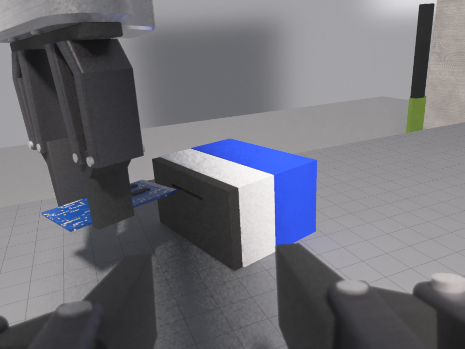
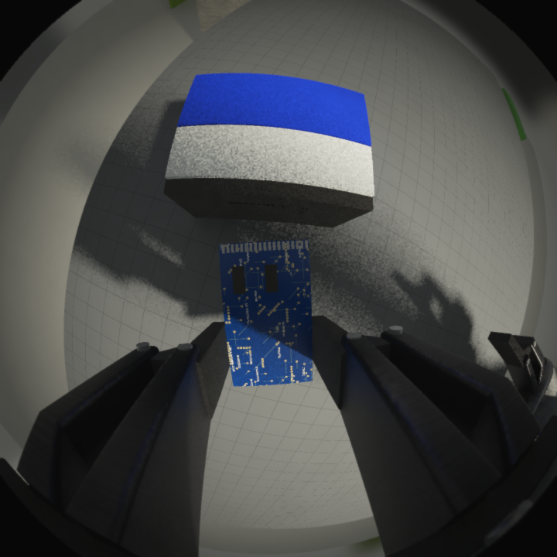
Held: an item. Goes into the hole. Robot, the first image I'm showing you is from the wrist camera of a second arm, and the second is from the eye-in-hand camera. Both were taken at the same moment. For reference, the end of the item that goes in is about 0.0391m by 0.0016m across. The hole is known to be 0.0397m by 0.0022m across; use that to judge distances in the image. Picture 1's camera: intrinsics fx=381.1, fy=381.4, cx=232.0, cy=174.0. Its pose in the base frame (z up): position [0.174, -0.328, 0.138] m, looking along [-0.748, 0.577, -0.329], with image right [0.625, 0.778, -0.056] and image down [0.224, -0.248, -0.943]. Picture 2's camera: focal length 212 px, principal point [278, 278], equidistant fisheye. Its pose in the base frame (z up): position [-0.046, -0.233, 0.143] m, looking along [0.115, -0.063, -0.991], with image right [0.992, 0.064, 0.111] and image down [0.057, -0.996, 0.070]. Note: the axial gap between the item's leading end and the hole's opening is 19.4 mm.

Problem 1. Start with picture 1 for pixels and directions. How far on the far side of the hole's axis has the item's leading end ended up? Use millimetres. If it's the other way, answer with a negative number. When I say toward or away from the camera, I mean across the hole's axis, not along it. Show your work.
Picture 1: tip at [159, 185], hole at [186, 191]
Picture 2: tip at [263, 241], hole at [268, 205]
Let g be the gap along the axis, d the offset away from picture 1's camera, and s the offset downward in picture 1
s ≈ -9.8 mm
In picture 1 it looks 15.9 mm out along the axis: 0.88 g + 0.47 d + 0.01 s = 15.9
In picture 2 it looks -1.2 mm across the axis (right is positive): -0.94 d + 0.35 s = -1.2
Solving: g = 19.4 mm, d = -2.4 mm
Answer: -2.4

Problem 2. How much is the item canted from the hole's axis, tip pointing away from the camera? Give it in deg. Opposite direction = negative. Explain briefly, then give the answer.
If it were straight, the item would be seen about 66° from end-on
It's seen about 59° from end-on
Its tail end leans 66 - 59 = 7° towards the camera, so its tip points away from the camera
Answer: 7

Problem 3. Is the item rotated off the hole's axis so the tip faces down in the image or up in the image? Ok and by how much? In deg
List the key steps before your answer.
Tip at [159, 185]
50 mm back along its center line: [86, 210]
If it were straight, that would be at [82, 207]
The difference has a component of 3.9 px down in the image
At about 1.73 px/mm, that's 3.9 / 1.73 = 2.3 mm
Its tail end leans asin(2.3 / 50) = 3° that way, so its tip points up in the image
Answer: Up, 3°
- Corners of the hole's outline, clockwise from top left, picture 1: [172, 183], [202, 198], [203, 201], [172, 186]
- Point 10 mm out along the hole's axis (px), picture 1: [174, 195]
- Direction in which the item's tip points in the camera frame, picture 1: [0.70, -0.27, 0.66]
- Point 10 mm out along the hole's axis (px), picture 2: [267, 224]
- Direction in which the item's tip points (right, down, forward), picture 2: [-0.05, -1.00, -0.07]
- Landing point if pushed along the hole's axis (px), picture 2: [266, 198]
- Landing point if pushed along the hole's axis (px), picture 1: [184, 177]
